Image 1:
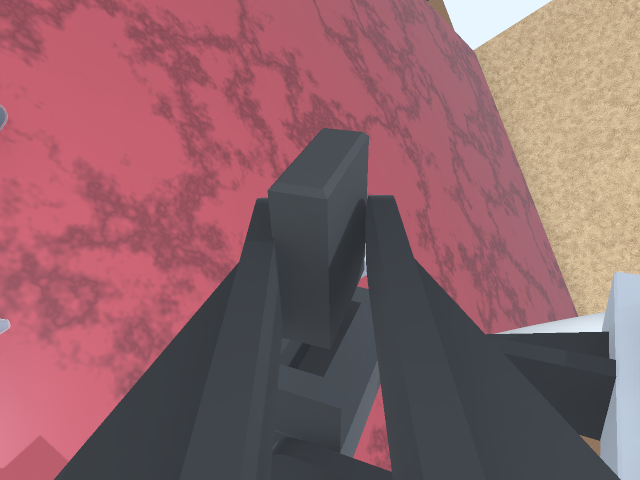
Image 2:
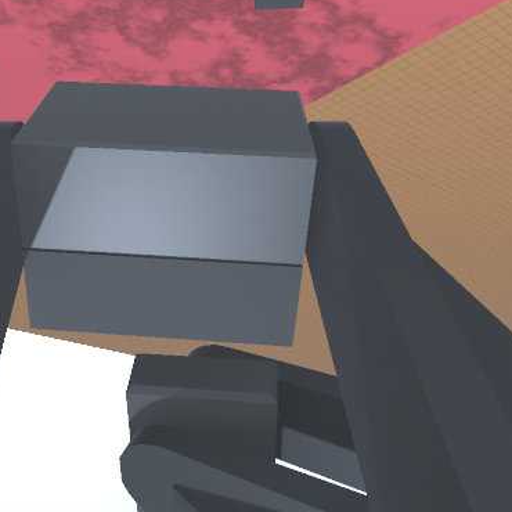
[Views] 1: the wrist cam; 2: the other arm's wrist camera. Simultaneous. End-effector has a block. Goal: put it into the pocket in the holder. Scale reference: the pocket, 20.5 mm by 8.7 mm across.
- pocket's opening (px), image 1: (321, 330)
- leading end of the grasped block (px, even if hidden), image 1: (326, 304)
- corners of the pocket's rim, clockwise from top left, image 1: (320, 292), (361, 302), (323, 377), (275, 362)
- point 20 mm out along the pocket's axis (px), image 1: (321, 237)
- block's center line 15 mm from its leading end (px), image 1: (324, 226)
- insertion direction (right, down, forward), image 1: [0.00, 0.85, 0.53]
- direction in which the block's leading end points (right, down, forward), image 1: [0.03, 0.82, 0.57]
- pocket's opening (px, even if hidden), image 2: (166, 288)
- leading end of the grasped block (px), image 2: (202, 372)
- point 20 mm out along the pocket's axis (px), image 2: (164, 403)
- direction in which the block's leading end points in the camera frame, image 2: [-0.05, -0.89, -0.46]
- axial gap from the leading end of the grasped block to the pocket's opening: 11 mm
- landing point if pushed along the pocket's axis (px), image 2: (206, 305)
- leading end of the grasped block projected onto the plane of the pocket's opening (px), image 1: (326, 353)

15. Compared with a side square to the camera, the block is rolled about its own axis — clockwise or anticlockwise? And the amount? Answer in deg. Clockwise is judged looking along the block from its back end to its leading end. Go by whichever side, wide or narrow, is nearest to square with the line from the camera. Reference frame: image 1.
clockwise, 19°

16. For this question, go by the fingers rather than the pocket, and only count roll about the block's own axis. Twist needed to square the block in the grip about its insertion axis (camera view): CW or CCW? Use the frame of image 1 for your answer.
CCW

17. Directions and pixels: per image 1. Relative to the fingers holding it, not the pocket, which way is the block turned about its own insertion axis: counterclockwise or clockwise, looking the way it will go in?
Clockwise

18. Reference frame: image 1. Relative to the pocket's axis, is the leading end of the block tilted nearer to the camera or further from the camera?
further

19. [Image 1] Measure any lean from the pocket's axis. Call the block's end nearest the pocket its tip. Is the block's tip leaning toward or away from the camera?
It's leaning away from the camera.

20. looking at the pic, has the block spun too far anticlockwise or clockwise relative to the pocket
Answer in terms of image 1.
anticlockwise

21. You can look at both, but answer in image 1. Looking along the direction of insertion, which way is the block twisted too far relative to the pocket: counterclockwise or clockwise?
counterclockwise

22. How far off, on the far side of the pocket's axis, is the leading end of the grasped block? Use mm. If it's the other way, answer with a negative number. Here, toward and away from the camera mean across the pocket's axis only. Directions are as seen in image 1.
-6

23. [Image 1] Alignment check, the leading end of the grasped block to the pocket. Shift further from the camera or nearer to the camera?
further

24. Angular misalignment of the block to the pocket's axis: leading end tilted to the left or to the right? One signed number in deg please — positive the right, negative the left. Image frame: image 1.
1
